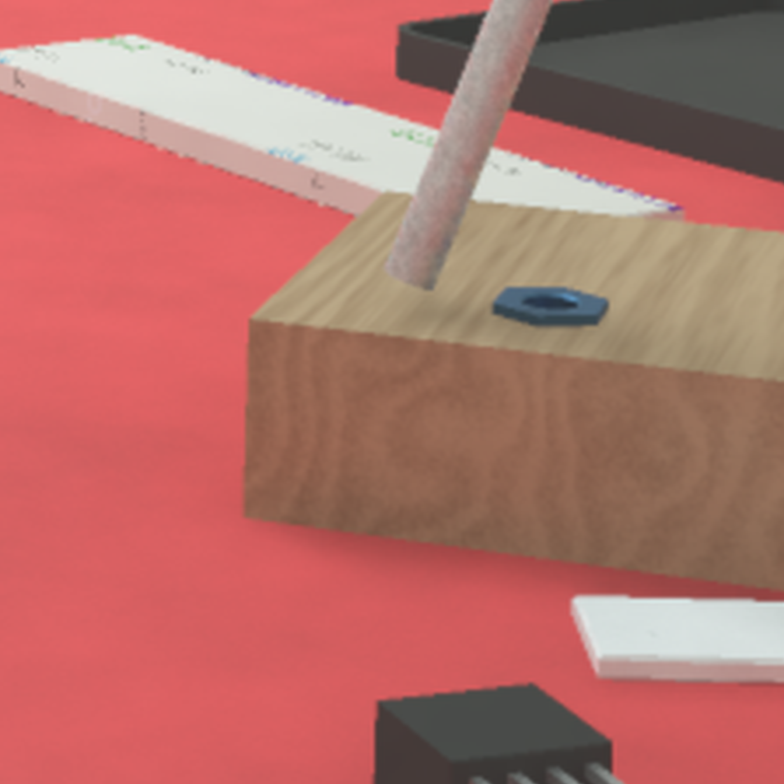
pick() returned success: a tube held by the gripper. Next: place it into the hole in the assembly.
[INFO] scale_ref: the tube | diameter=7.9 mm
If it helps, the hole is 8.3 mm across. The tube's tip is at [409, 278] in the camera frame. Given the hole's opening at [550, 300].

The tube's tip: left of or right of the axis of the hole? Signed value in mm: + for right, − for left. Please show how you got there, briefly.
Leading end at [409, 278], hole at [550, 300]
Gap along the axis ≈ 2.6 mm
Pushed straight in, it lands at [408, 296]
Its miss has a component of 142.3 px left
Scale that way ≈ 6.88 px/mm
Offset = 142.3 / 6.88 = 20.7 mm
Answer: -20.7
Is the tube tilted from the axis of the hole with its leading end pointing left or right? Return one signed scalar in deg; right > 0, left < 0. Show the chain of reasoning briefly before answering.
Leading end at [409, 278]
30 mm back along its center line: [485, 92]
If it were straight, that would be at [415, 78]
The difference has a component of 69.8 px right
At about 6.9 px/mm, that's 69.8 / 6.9 = 10.1 mm
Its tail end leans asin(10.1 / 30) = 20° that way, so its leading end points left
Answer: -20
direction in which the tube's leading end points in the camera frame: [-0.36, 0.93, 0.11]
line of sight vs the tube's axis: 78°
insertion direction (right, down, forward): [-0.02, 0.99, 0.11]
